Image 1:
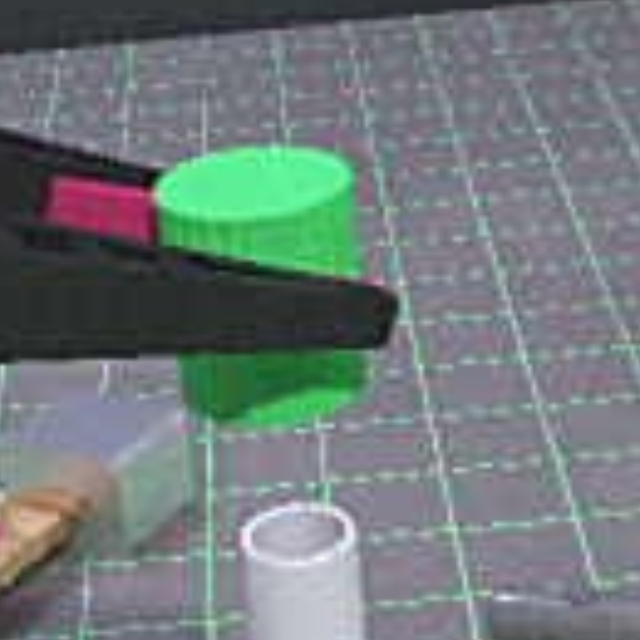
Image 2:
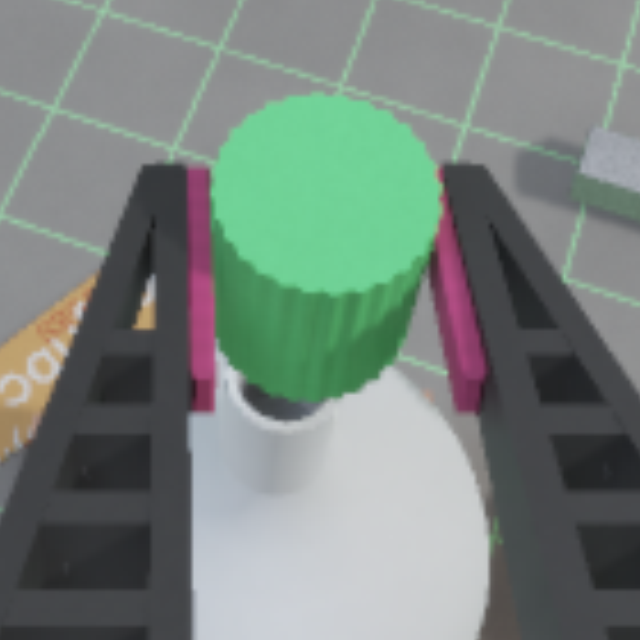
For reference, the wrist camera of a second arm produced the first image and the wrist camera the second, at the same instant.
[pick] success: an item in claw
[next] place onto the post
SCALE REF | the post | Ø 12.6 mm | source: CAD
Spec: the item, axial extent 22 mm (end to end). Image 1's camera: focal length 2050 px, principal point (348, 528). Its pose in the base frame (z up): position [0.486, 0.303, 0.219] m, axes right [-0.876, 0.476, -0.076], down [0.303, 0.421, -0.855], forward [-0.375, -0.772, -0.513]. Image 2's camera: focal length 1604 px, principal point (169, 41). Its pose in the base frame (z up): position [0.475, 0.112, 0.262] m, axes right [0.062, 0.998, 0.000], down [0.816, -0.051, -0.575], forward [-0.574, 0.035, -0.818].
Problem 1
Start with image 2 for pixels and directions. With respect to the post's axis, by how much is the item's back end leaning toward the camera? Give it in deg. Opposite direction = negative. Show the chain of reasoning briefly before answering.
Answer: If it were straight, the item would be seen about 26° from end-on
It's seen about 26° from end-on
Its back end leans 26 - 26 = 0°
Answer: 0
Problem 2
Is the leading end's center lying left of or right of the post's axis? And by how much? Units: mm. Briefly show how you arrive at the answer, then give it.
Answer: Leading end at (307, 306), post at (284, 374)
Gap along the axis ≈ 19.0 mm
Pushed straight on, it lands at (294, 386)
Its miss has a component of 11.5 px right
Scale that way ≈ 9.6 px/mm
Offset = 11.5 / 9.6 = 1.2 mm
Answer: right, 1.2 mm
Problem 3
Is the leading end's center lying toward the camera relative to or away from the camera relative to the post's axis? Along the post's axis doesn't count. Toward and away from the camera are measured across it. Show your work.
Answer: Image 2: leading end at (307, 306), post at (284, 374)
Image 1: leading end at (274, 383), post at (297, 532)
Let g be the gap along the axis, d the offset away from image 2's camera, and s the offset to the right in image 2
s ≈ 1.2 mm
In image 2 it looks 6.7 mm out along the axis: 0.4 g + 0.92 d - 0.01 s = 6.7
In image 1 it looks 15.6 mm out along the axis: 0.86 g + 0.09 d - 0.5 s = 15.6
Solving: g = 18.9 mm, d = -0.9 mm
Answer: toward
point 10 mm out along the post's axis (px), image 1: (289, 452)
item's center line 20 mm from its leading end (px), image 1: (254, 202)
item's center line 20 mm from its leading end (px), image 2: (324, 202)
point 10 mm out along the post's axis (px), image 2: (290, 334)
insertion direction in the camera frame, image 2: [0.00, 0.58, 0.82]
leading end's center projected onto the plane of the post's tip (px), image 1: (291, 539)
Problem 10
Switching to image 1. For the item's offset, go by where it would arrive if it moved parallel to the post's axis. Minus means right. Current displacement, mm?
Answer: 0.8 mm
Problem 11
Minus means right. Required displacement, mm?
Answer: -0.8 mm
